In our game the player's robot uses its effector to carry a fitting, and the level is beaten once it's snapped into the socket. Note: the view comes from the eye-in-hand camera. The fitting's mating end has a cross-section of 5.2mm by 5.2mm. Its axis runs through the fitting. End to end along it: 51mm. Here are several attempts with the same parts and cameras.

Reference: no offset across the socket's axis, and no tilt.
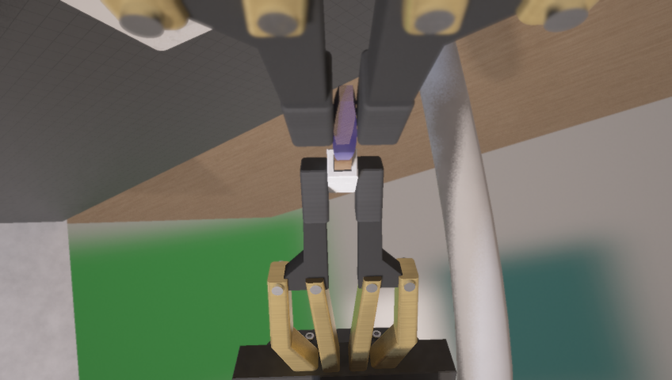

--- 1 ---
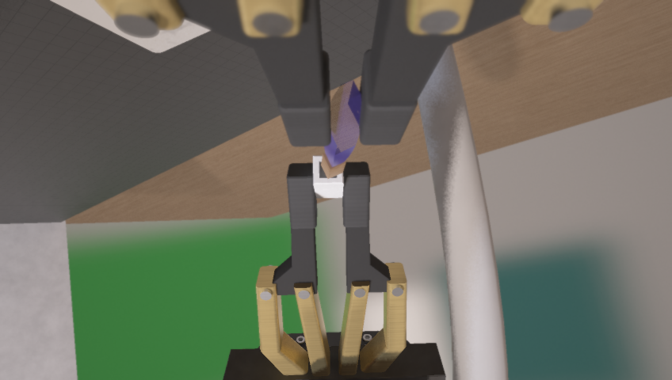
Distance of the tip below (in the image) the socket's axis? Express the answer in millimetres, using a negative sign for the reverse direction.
+1
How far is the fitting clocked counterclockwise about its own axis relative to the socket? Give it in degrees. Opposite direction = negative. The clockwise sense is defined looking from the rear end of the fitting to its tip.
+24
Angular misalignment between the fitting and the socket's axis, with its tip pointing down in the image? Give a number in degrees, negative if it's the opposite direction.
+4
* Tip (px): [331, 169]
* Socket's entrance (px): [328, 169]
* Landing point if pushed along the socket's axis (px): [331, 171]
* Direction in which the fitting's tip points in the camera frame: [-0.10, 0.27, 0.96]

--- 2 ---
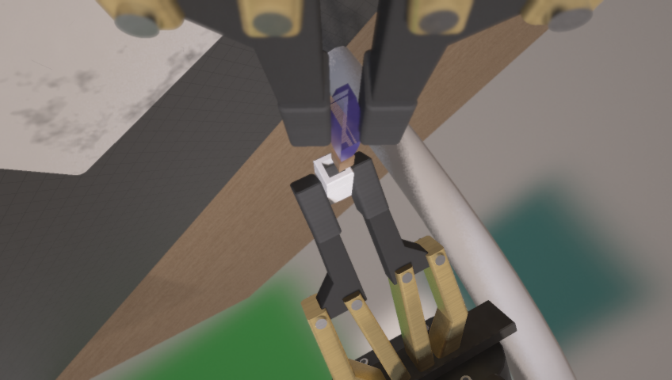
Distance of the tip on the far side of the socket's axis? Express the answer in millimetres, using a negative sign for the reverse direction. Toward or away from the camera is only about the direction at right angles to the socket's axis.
+1
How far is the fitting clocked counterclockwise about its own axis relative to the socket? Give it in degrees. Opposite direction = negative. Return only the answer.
+2
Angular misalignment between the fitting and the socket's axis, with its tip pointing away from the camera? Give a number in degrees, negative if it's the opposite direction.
+6
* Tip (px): [342, 162]
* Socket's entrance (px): [333, 166]
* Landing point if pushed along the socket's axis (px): [342, 162]
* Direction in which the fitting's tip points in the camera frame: [-0.02, 0.21, 0.98]
